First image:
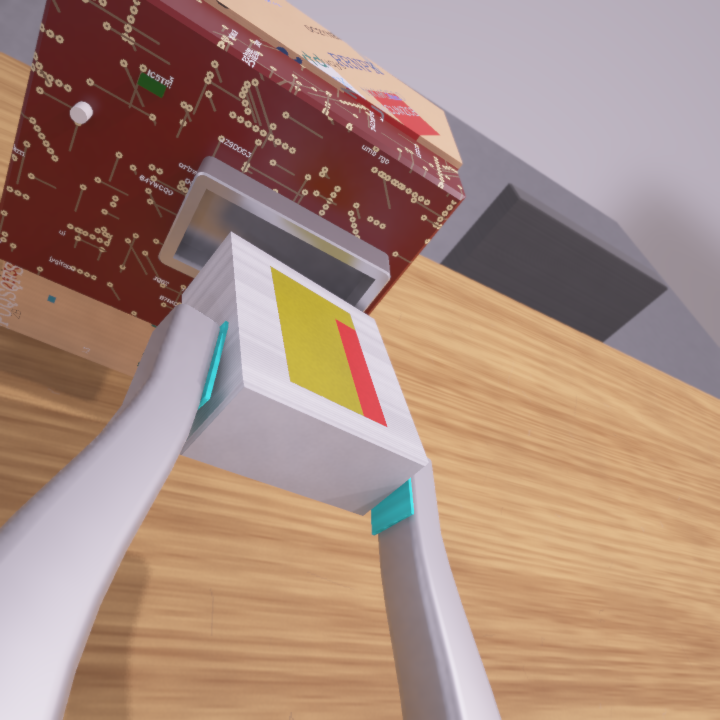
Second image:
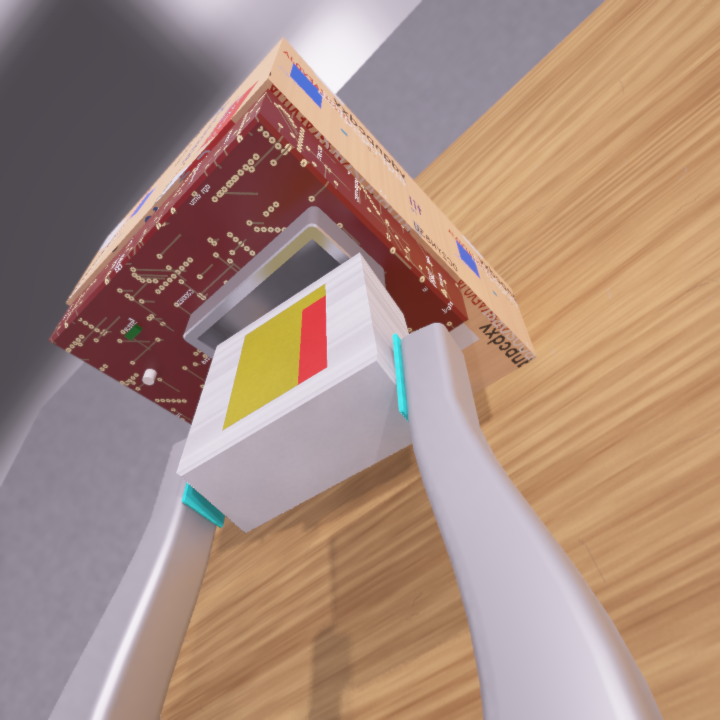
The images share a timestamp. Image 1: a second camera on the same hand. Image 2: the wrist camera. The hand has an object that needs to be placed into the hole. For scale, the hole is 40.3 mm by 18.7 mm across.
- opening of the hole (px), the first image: (275, 268)
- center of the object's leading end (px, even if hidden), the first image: (283, 306)
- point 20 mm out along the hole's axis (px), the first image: (265, 325)
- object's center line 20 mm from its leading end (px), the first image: (294, 365)
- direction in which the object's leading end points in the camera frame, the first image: [-0.20, -0.65, 0.73]
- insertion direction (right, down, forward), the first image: [0.00, -0.66, 0.75]
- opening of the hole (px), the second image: (280, 316)
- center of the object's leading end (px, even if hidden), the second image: (309, 329)
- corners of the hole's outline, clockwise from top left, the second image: (196, 338), (312, 238), (371, 291), (255, 379)
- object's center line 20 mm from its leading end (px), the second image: (307, 376)
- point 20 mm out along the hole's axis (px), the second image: (272, 374)
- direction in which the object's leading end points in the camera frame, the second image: [-0.05, -0.51, 0.86]
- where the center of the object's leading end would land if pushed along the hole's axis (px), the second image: (310, 316)
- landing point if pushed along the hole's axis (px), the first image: (285, 294)
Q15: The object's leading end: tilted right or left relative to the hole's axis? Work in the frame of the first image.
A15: left
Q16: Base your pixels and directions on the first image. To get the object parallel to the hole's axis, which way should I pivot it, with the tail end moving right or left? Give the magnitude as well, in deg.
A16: 11.1° left
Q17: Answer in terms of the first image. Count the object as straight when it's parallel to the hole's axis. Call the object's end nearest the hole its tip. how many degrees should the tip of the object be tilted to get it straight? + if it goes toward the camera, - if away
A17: +2.7°
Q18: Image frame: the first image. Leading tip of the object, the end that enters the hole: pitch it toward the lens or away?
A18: Toward the lens
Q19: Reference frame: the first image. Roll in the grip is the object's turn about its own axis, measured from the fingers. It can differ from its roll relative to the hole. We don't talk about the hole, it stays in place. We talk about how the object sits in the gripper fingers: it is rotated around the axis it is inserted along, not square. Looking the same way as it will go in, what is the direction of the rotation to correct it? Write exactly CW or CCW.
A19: CW
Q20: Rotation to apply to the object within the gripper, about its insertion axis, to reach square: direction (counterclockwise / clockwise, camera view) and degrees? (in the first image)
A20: clockwise, 2.0°
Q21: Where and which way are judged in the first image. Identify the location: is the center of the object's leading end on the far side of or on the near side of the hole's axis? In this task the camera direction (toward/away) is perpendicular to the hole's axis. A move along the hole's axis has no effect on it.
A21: far side
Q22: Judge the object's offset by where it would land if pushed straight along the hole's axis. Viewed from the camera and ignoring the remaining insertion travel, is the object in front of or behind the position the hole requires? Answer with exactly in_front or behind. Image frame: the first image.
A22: behind
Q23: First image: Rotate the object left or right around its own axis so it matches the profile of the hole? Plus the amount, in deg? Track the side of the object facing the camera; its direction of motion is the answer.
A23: 9.5° left
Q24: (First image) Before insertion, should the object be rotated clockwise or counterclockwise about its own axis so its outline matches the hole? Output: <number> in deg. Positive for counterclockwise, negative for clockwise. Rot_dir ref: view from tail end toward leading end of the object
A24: 9.5
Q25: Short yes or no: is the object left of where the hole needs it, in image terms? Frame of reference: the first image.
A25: No
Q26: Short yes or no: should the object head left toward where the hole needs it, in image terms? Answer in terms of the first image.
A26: Yes
